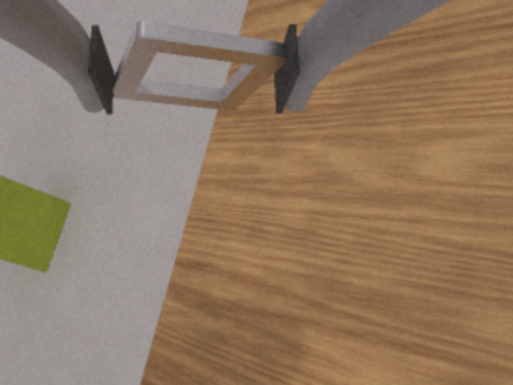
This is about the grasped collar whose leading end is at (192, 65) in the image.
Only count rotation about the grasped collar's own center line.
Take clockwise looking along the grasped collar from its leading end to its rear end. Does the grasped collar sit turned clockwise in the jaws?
no
